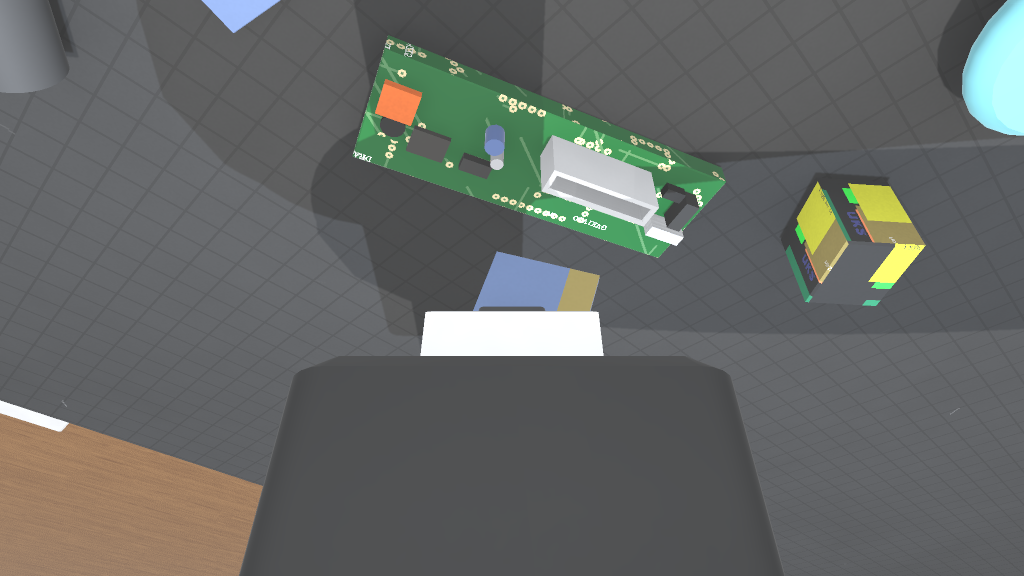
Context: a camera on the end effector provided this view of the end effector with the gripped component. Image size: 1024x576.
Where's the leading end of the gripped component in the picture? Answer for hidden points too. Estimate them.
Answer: (547, 265)

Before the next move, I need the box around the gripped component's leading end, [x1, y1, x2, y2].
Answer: [497, 250, 600, 280]

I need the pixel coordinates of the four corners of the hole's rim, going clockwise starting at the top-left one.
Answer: (557, 176), (650, 210), (641, 220), (549, 188)

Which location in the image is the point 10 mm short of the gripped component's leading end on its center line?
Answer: (535, 300)

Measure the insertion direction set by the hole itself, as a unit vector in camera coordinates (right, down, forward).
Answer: [0.01, -0.76, 0.65]

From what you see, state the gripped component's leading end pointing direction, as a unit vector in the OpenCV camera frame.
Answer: [0.29, -0.79, 0.53]

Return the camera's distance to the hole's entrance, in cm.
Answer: 15.5 cm

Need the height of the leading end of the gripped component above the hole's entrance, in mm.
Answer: 20 mm

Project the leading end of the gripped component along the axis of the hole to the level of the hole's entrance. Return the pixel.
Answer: (545, 206)

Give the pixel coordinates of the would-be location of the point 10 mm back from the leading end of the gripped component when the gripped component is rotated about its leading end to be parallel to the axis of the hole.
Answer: (549, 299)

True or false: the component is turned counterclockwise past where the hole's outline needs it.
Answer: True

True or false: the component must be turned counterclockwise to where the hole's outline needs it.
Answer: False

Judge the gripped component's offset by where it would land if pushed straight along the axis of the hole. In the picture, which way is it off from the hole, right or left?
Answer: left

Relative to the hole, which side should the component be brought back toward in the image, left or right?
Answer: Right

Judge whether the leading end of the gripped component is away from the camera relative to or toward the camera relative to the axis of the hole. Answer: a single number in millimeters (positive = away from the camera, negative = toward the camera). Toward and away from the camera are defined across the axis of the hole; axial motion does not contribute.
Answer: +1

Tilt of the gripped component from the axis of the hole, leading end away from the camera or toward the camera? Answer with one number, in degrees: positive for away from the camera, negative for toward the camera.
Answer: -4

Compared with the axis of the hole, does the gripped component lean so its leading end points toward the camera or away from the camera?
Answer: Toward

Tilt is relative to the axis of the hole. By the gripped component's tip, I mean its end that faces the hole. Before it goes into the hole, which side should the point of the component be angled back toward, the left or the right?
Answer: It should be angled back toward the left.
